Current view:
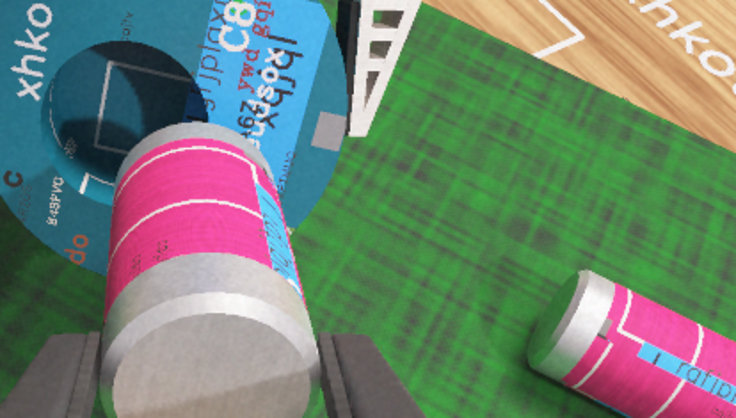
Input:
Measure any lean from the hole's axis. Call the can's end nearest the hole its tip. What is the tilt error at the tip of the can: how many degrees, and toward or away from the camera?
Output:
6° toward the camera

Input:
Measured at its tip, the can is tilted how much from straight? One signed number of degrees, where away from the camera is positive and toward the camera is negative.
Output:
-6°

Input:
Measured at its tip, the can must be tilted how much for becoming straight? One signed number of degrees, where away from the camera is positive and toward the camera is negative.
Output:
+6°

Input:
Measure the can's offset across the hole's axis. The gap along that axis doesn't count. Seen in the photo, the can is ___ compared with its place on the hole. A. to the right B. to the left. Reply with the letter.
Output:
A

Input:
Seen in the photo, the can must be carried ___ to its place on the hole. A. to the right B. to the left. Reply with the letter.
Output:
B

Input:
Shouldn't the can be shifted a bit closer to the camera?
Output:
Yes

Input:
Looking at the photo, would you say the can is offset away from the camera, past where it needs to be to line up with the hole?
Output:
Yes

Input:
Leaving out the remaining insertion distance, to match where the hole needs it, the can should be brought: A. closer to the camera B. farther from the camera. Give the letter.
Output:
A

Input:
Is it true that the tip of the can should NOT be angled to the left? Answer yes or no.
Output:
yes

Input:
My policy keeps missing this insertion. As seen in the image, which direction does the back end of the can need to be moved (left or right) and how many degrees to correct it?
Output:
Left, 4 degrees
